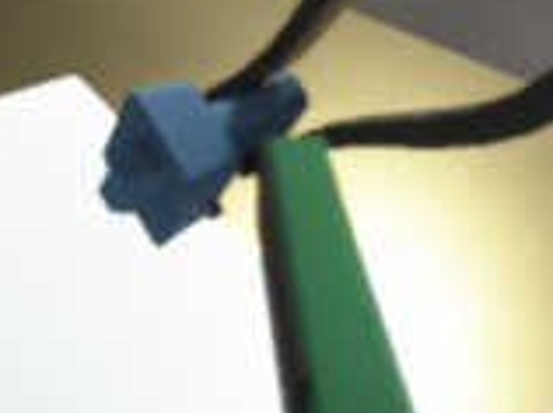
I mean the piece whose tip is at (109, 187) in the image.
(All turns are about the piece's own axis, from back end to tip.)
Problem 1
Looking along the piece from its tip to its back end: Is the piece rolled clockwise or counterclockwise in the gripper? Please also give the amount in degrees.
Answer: Counterclockwise, 14°
